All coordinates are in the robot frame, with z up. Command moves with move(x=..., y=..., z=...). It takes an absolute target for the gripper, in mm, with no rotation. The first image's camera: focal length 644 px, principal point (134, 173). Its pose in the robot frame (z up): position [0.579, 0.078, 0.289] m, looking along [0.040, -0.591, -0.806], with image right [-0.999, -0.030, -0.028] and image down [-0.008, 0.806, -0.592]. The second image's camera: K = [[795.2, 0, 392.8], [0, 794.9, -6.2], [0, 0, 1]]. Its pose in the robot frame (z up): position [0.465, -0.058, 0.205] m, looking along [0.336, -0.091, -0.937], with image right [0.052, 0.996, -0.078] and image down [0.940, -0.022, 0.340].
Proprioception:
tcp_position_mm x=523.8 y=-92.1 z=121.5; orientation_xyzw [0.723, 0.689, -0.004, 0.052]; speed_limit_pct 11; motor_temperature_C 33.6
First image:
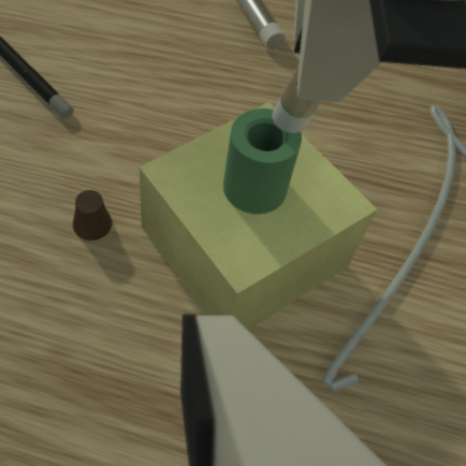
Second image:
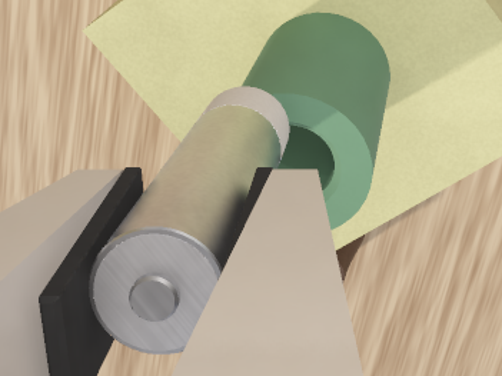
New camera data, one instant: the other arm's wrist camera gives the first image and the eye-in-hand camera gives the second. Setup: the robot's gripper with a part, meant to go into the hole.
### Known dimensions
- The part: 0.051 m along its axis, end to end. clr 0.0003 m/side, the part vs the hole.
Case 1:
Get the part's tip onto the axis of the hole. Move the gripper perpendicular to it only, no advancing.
move(x=533.2, y=-86.2, z=121.5)
